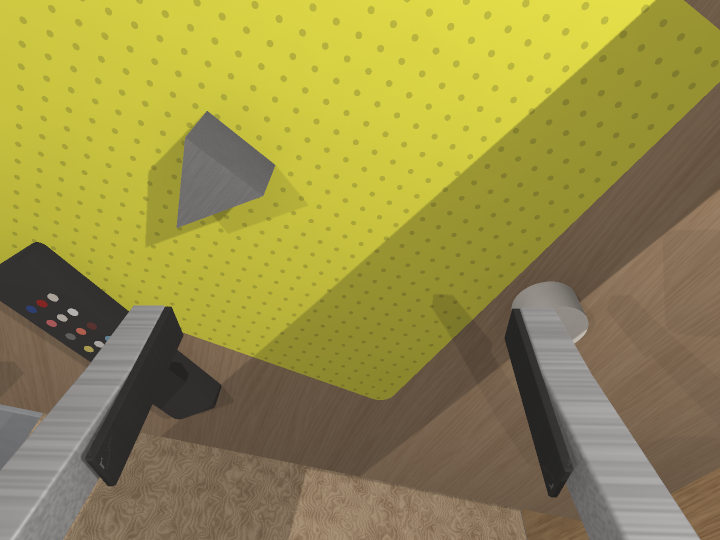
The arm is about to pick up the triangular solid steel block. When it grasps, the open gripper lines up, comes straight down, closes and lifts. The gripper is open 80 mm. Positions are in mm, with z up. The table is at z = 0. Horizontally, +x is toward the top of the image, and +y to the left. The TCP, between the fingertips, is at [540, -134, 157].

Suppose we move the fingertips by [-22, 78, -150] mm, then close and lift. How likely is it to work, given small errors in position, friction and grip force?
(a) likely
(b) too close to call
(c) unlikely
b

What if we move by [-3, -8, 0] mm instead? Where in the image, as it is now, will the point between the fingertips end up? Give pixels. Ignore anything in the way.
[373, 332]

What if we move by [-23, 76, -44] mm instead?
[138, 271]

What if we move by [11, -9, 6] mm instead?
[378, 306]

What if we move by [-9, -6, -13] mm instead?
[367, 311]
